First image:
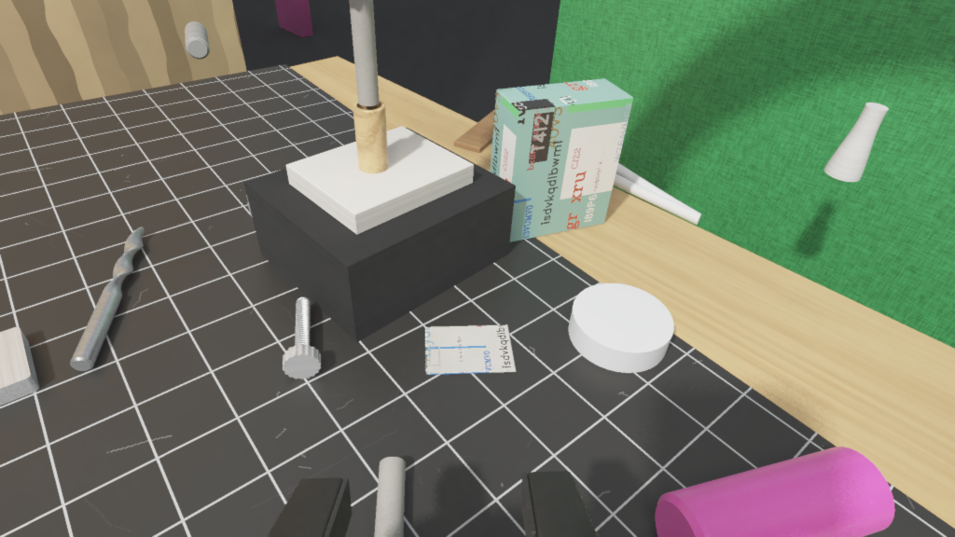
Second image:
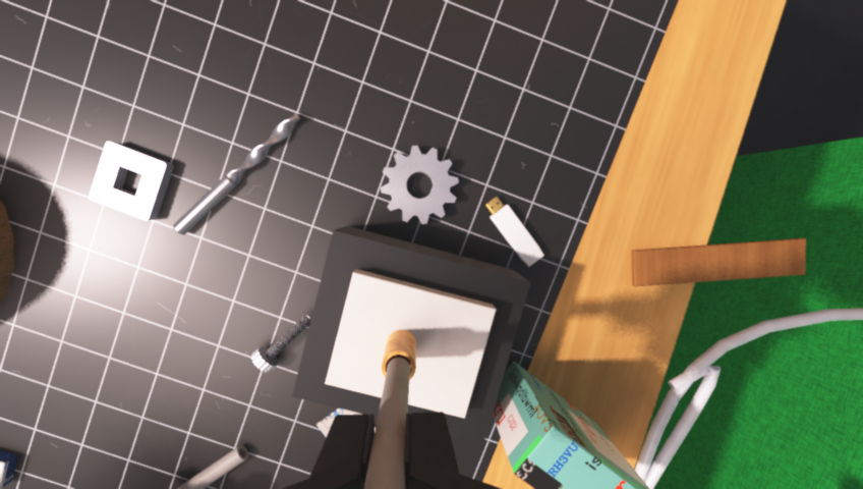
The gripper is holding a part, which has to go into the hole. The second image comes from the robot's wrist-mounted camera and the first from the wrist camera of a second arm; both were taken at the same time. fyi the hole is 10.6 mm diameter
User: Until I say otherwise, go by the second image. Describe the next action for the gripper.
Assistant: It's lined up and straight, so push it straight in.
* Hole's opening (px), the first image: (369, 104)
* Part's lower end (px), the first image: (368, 102)
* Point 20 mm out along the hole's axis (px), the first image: (365, 57)
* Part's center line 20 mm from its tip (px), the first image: (365, 54)
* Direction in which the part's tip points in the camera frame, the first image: [-0.05, 0.78, 0.63]
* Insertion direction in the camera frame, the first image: [-0.06, 0.78, 0.62]
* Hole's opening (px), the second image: (398, 367)
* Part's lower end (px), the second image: (398, 368)
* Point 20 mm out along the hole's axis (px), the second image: (396, 389)
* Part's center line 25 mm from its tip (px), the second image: (395, 396)
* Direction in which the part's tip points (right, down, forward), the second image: [-0.02, -0.10, 0.99]
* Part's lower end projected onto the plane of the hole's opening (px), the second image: (398, 367)
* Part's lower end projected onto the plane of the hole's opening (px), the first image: (369, 104)

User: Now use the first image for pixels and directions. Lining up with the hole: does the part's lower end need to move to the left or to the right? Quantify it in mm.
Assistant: 0.0 mm
